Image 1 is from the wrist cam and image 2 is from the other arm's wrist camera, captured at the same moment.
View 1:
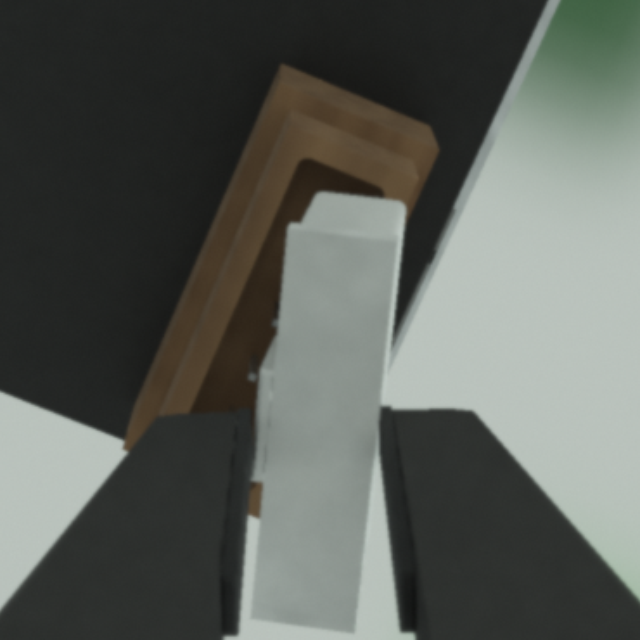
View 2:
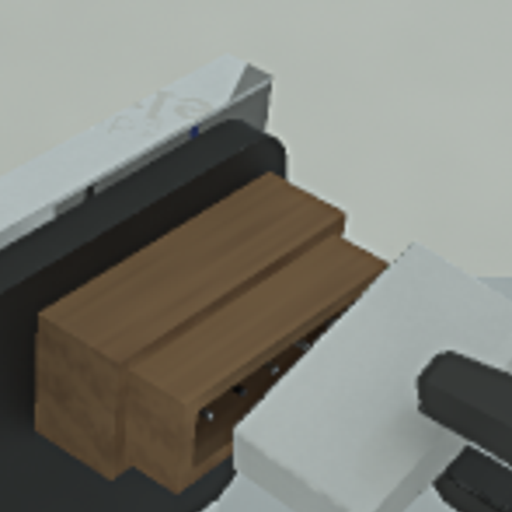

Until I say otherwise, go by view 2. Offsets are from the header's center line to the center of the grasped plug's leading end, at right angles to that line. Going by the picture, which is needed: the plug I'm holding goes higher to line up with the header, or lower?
lower

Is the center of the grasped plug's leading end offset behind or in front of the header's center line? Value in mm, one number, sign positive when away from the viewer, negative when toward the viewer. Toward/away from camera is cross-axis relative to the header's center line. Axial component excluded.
-5

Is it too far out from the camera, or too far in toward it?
Too far in toward the camera, 5 mm.

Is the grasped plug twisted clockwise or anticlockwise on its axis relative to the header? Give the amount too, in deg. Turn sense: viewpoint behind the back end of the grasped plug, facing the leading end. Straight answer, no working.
17.7° anticlockwise

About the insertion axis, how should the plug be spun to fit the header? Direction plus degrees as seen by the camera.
CW 17.7°

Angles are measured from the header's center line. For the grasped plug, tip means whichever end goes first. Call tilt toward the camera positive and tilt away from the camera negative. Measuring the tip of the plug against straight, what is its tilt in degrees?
+5.8°

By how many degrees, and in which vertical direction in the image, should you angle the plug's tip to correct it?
3.7° down

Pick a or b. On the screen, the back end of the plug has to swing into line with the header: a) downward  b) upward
b

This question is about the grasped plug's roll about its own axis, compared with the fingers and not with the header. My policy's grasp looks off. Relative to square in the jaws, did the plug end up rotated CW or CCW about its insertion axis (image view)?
CW

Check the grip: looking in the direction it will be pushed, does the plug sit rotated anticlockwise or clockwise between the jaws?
It sits rotated clockwise between the jaws.
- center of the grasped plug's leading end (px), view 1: (342, 366)
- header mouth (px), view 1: (276, 328)
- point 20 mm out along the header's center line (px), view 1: (272, 402)
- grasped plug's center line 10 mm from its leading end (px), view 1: (332, 402)
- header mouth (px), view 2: (285, 375)
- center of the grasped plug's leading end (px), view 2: (324, 352)
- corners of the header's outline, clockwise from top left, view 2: (197, 411), (376, 285), (364, 344), (190, 471)
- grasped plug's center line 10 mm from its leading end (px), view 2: (394, 400)
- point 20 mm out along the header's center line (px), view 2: (423, 457)
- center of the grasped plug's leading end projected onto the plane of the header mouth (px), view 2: (289, 332)
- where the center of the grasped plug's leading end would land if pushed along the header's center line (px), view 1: (341, 348)

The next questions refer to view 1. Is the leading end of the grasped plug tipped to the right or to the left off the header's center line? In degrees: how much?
6.8° right
